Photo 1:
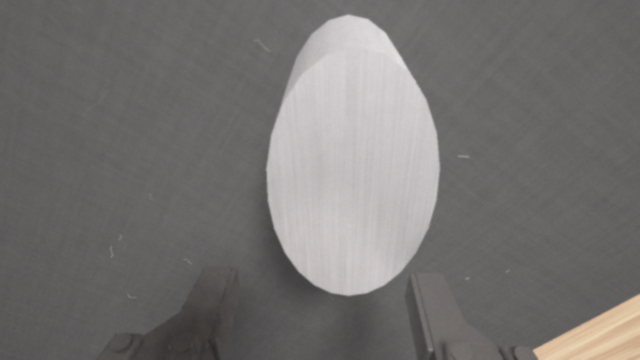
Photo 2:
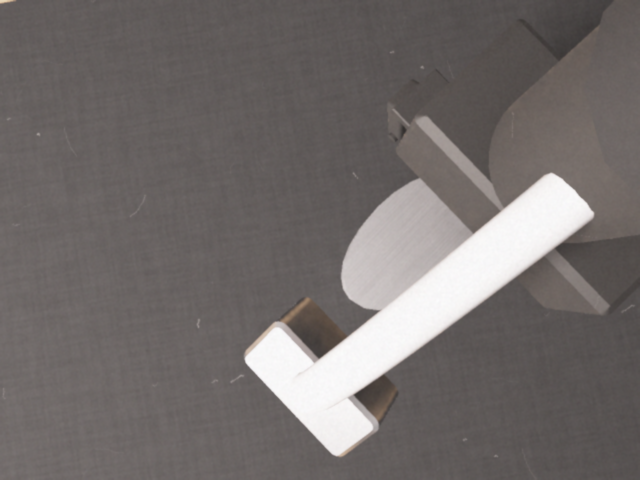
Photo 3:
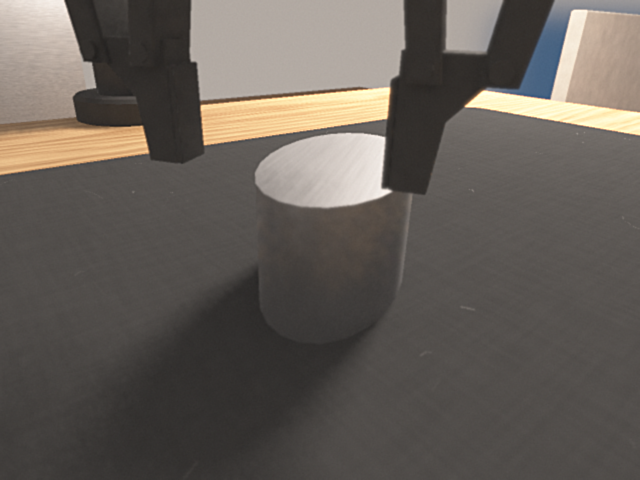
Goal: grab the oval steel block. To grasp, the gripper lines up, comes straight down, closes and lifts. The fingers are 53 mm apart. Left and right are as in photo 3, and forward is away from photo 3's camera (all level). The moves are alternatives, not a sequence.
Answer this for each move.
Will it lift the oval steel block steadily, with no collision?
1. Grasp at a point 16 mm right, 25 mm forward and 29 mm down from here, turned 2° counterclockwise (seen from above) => Yes
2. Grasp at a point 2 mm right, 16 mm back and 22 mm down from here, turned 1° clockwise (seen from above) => No
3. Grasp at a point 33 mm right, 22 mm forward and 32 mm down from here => No
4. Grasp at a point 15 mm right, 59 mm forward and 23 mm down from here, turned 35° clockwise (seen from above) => No
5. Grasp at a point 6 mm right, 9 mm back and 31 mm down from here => No
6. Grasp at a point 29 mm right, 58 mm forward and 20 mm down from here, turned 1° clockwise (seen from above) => No
